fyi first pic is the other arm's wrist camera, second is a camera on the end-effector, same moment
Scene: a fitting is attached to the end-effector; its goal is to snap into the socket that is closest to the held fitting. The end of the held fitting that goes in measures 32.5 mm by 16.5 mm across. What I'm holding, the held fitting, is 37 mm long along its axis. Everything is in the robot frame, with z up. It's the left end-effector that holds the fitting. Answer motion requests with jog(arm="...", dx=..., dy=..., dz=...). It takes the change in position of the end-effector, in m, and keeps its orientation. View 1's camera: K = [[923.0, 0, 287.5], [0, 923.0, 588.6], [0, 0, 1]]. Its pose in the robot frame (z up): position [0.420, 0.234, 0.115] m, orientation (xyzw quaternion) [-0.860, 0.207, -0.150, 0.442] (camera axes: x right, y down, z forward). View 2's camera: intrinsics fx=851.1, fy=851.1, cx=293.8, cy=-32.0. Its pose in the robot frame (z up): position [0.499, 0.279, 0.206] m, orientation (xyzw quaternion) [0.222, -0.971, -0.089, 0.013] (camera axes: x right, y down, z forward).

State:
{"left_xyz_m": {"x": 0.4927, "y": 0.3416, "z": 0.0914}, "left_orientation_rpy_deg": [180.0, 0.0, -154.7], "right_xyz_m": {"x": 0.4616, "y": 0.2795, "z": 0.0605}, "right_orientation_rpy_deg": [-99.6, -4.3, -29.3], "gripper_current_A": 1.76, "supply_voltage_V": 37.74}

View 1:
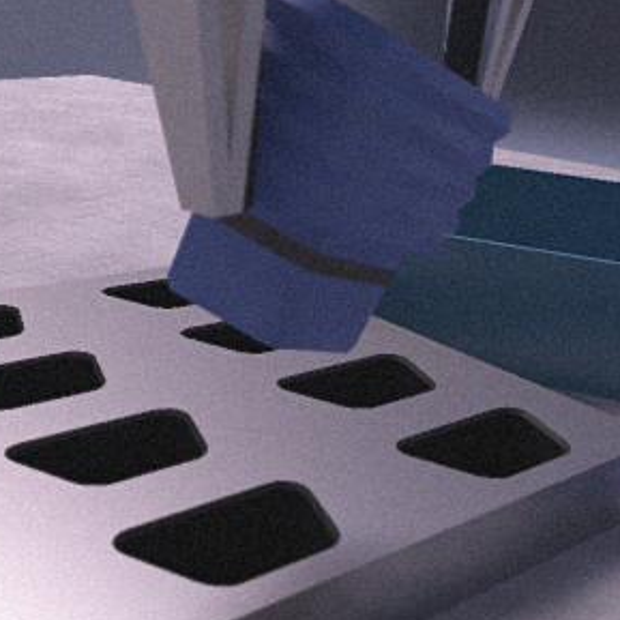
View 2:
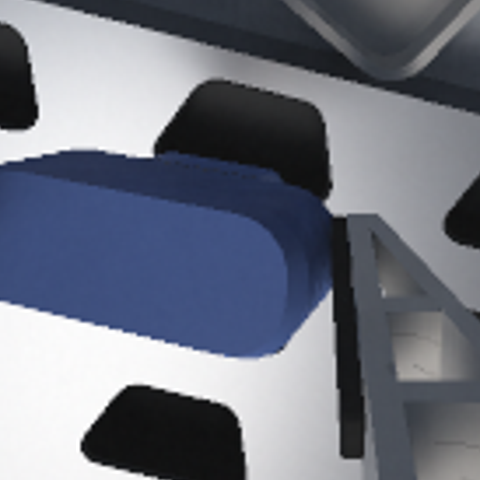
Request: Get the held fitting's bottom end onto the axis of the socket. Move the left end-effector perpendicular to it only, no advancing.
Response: jog(arm="left", dx=-0.0035, dy=-0.0005, dz=0.0000)
